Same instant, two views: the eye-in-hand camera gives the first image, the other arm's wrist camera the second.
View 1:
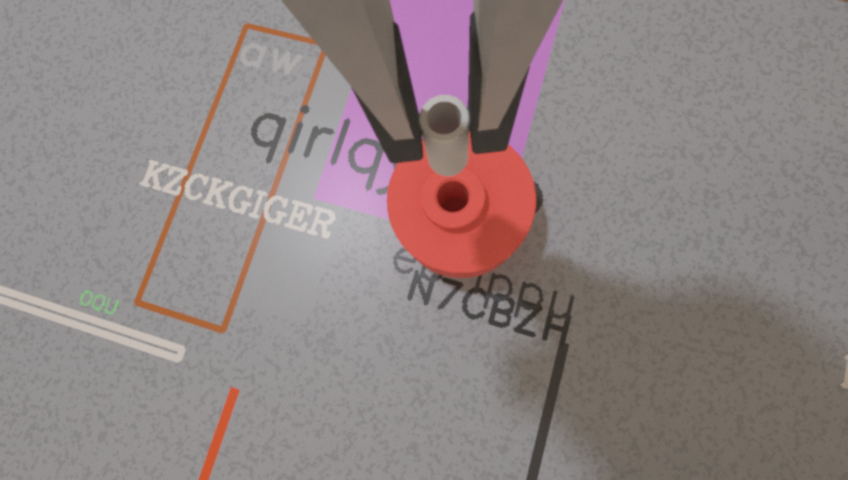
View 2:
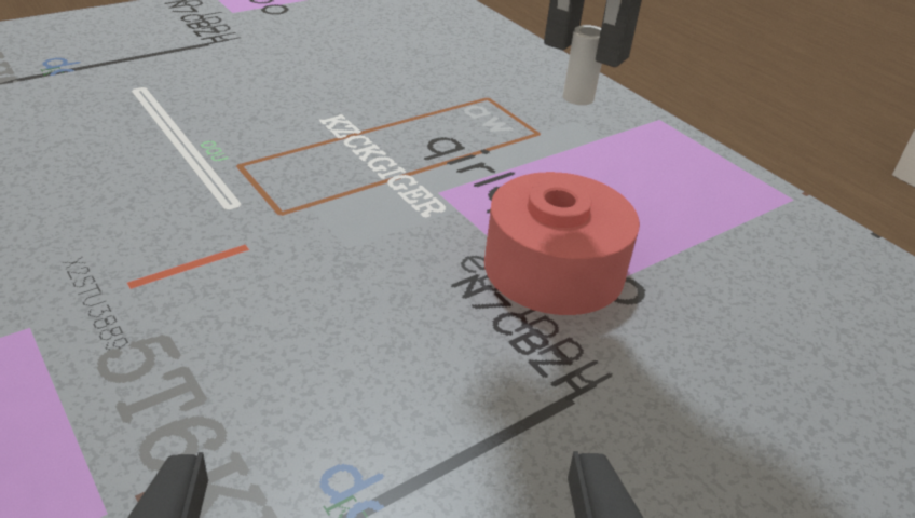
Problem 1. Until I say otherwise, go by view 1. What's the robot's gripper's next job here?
It's lined up and straight, so slide it straight in.
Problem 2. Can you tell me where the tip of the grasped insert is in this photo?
(448, 156)
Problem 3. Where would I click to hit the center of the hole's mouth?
(452, 195)
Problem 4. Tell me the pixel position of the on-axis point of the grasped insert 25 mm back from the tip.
(444, 118)
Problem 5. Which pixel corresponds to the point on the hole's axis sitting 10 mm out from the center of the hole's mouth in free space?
(452, 188)
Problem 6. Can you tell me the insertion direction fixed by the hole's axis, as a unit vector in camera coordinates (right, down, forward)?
[0.06, 0.17, 0.98]
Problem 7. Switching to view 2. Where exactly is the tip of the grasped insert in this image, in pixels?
(578, 97)
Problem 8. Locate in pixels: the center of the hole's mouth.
(560, 197)
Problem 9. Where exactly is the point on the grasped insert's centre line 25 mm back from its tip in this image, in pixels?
(590, 33)
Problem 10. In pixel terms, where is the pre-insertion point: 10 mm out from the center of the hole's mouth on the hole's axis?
(564, 176)
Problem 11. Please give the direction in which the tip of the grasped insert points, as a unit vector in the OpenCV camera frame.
[-0.07, 0.78, 0.62]
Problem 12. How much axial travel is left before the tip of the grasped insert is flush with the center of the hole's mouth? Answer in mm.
44.5 mm
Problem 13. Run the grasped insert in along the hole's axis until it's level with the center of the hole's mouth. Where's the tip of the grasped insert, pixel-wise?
(559, 197)
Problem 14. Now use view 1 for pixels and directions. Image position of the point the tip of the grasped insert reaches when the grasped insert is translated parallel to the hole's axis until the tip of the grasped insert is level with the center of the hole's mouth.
(452, 196)
